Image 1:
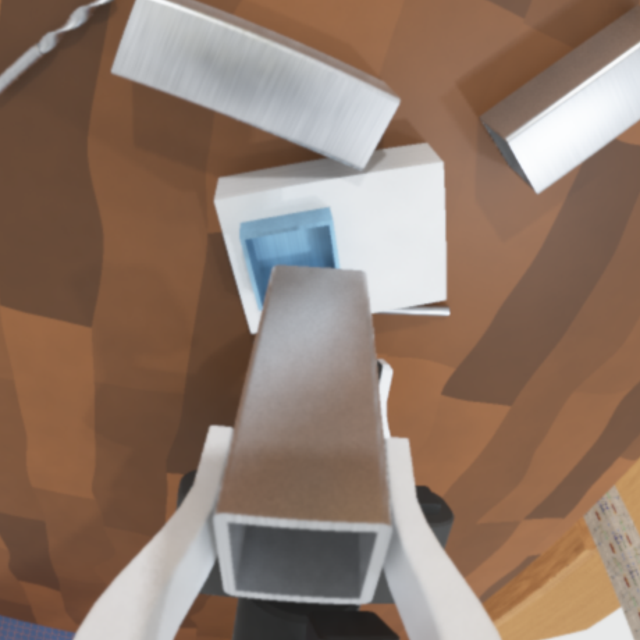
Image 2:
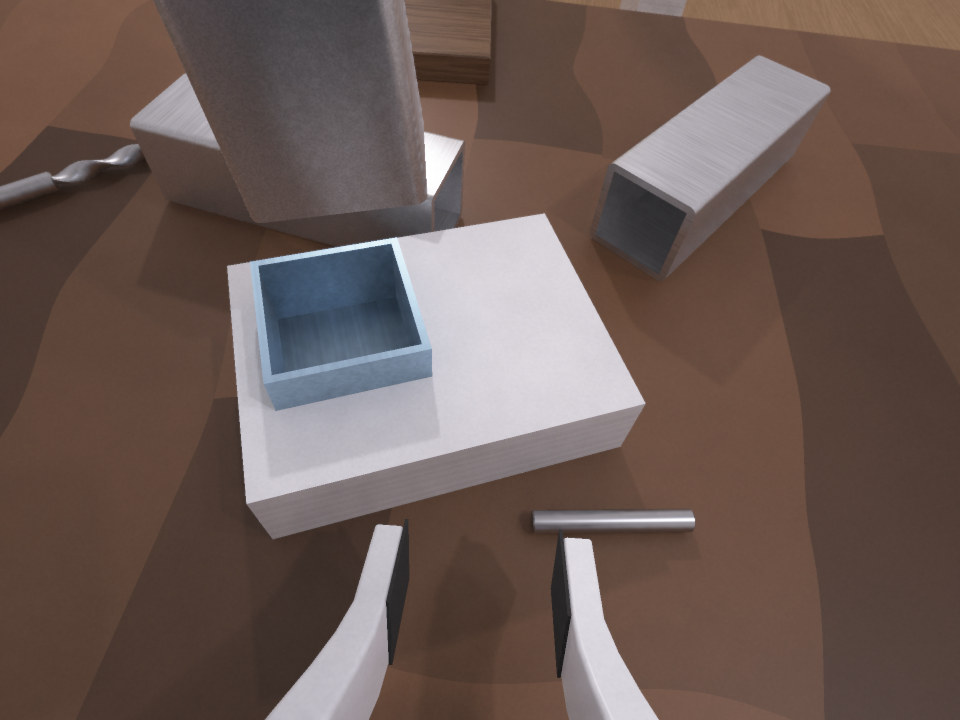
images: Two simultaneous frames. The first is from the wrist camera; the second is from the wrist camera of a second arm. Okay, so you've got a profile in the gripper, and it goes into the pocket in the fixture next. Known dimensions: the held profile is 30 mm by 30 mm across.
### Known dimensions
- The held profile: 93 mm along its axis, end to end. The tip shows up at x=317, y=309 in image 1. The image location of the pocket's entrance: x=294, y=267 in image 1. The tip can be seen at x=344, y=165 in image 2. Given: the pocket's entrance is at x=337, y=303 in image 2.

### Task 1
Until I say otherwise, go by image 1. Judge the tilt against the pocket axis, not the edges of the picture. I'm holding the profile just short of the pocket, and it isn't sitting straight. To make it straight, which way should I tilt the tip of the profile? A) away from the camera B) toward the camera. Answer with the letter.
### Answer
B

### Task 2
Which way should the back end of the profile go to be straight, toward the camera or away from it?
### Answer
Away from the camera, by 7°.

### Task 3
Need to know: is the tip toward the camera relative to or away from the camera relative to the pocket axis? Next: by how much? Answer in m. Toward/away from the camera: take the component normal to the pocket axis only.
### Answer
toward, 0.0043 m

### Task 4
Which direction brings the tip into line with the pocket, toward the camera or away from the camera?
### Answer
away

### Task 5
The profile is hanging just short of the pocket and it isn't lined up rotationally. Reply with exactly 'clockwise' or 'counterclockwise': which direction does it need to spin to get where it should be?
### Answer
counterclockwise

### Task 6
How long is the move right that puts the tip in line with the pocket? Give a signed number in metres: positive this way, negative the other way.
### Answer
-0.0063

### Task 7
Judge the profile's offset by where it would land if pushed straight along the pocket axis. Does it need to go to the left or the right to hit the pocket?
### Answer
left

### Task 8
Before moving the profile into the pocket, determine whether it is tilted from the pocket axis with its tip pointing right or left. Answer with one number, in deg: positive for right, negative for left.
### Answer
6
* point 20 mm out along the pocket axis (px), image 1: x=296, y=298
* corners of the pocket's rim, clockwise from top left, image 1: x=244, y=239, x=329, y=224, x=339, y=293, x=262, y=306
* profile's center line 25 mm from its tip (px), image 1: x=314, y=353
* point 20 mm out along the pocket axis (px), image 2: x=322, y=237
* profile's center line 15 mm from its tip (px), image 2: x=321, y=83
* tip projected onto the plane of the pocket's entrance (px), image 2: x=363, y=285
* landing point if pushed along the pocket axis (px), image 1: x=309, y=256

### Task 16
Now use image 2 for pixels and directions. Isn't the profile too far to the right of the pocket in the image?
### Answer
Yes

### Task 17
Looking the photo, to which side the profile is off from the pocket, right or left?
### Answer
Right
